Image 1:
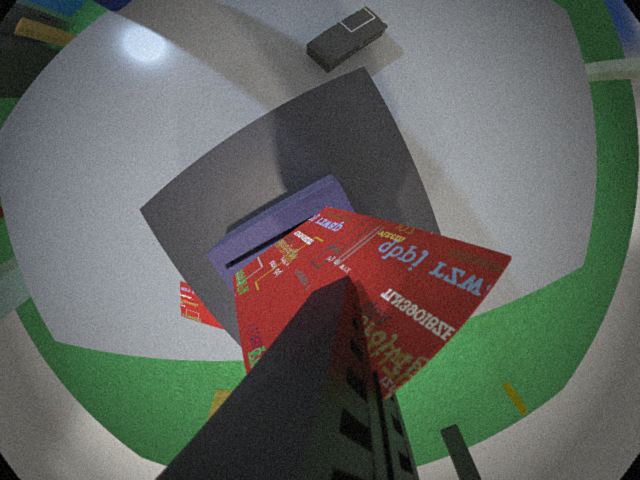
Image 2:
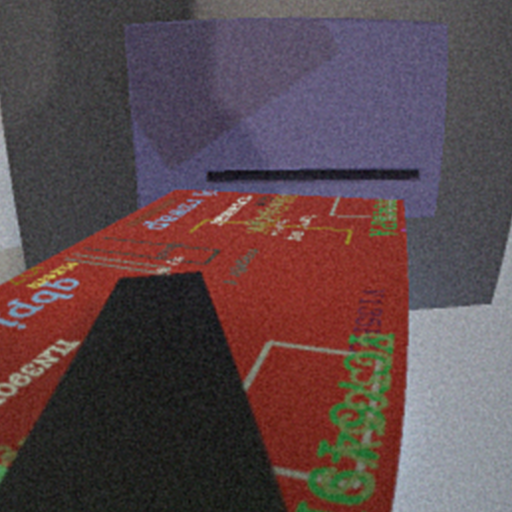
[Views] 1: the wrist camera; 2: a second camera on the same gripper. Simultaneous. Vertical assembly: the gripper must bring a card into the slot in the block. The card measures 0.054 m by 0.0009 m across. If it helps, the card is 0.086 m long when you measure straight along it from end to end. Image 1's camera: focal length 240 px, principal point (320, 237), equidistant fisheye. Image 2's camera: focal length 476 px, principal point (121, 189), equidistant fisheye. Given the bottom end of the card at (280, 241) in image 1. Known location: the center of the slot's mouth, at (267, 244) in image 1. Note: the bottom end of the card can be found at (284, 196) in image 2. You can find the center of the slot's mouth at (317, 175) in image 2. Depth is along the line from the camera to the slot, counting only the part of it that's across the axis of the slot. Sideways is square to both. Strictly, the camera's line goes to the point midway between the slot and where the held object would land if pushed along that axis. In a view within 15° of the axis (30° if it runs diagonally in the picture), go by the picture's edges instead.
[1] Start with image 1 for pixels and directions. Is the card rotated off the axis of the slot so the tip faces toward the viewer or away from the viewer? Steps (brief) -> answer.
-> Tip at (280, 241)
50 mm back along its center line: (322, 283)
If it were straight, that would be at (260, 304)
The difference has a component of 35.7 px toward the viewer
At about 3.27 px/mm, that's 35.7 / 3.27 = 10.9 mm
Its tail end leans asin(10.9 / 50) = 13° that way, so its tip points away from the viewer
=> away
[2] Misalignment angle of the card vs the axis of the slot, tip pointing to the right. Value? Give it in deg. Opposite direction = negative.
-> -15
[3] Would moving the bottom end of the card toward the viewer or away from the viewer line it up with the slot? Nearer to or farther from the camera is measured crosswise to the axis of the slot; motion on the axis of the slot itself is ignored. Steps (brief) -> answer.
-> Image 1: tip at (280, 241), slot at (267, 244)
Image 2: tip at (284, 196), slot at (317, 175)
Let g be the gap along the axis, d the offset away from image 1's camera, and s the offset to the right in image 1
s ≈ 5.1 mm
In image 1 it looks -3.6 mm out along the axis: 0.38 g + 0.92 d - 0.05 s = -3.6
In image 2 it looks -8.9 mm across the axis (right is positive): 1.0 d - 0.07 s = -8.9
Solving: g = 11.9 mm, d = -8.5 mm
=> away
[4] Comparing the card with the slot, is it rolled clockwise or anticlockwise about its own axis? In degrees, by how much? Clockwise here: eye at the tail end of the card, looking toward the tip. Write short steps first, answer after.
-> Across its tip, its midline runs from (235, 274) to (325, 208)
Matched to the slot, that would run from (233, 272) to (326, 210)
So it's rolled about 2° anticlockwise
=> anticlockwise, 2°
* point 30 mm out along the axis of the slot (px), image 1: (255, 270)
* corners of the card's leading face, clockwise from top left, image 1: (234, 273), (324, 207), (325, 209), (235, 275)
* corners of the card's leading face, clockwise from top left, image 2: (181, 189), (397, 199), (397, 203), (181, 192)
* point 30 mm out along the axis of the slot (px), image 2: (345, 222)
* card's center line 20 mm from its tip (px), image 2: (261, 222)
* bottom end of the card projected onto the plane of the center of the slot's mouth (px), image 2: (278, 179)
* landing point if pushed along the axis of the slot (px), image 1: (283, 233)
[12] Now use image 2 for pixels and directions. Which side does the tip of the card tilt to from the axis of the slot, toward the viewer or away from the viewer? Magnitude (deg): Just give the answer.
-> away, 13°
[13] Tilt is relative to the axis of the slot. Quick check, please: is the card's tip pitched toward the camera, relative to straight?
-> No
